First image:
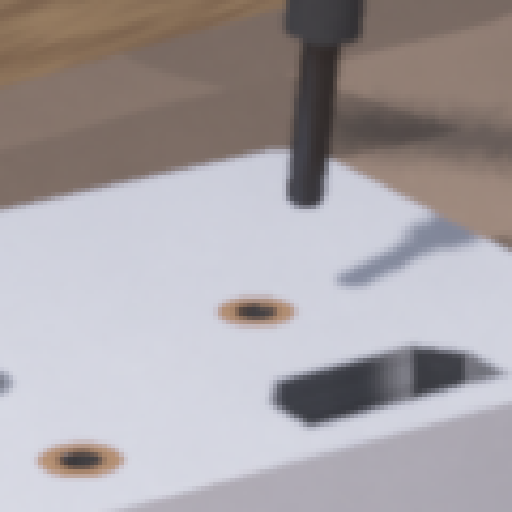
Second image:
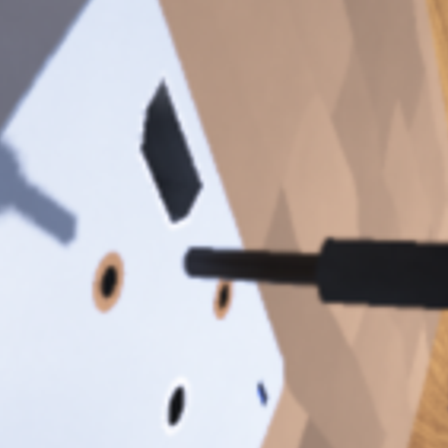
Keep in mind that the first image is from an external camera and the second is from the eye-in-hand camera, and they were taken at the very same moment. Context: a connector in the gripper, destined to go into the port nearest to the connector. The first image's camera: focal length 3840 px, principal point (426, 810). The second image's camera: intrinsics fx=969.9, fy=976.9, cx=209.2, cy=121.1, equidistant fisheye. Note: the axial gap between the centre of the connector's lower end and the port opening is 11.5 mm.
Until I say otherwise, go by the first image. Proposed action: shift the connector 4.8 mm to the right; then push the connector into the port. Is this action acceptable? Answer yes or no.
No. That move goes the wrong way. Swing the connector's back end 5° to the left, pivoting on its tip. Move the connector 4.8 mm to the left. Then guide it straight in.
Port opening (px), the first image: (256, 311)
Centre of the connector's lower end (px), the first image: (304, 204)
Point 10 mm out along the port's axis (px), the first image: (256, 218)
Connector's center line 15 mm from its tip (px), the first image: (319, 61)
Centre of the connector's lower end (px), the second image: (187, 261)
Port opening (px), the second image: (108, 282)
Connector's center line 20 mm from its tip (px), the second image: (342, 271)
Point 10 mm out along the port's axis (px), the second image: (177, 295)
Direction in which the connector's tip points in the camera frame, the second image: [-0.91, 0.00, 0.42]
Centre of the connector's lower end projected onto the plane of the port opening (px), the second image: (107, 247)
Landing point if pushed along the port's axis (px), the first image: (304, 311)
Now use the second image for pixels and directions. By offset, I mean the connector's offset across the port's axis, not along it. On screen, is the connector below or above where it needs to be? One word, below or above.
above
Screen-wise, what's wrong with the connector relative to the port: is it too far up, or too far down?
It's too far up on the screen.
